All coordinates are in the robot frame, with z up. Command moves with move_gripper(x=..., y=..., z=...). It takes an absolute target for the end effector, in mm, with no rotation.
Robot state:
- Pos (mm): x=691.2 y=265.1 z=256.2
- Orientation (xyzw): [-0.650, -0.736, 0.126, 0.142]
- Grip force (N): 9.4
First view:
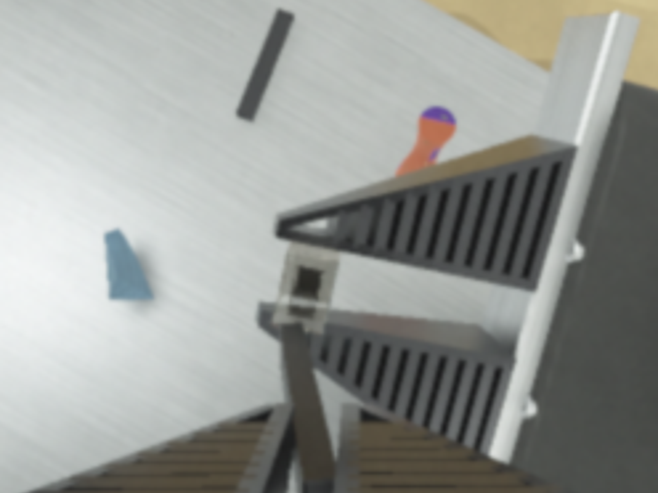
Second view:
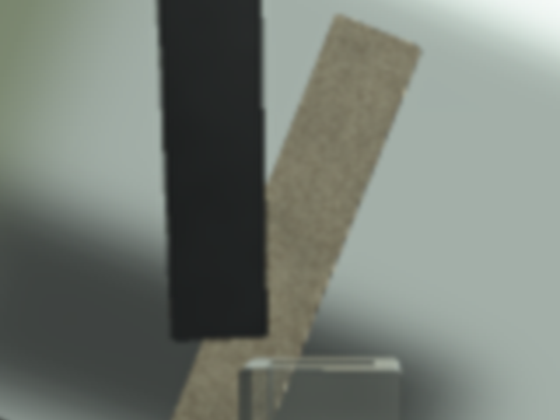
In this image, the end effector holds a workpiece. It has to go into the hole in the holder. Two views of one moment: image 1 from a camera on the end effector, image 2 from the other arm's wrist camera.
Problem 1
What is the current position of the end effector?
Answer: x=691.2 y=265.1 z=256.2
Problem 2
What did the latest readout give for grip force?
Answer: 9.4 N
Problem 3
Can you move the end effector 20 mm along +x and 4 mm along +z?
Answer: move_gripper(x=711.2, y=265.1, z=260.2)
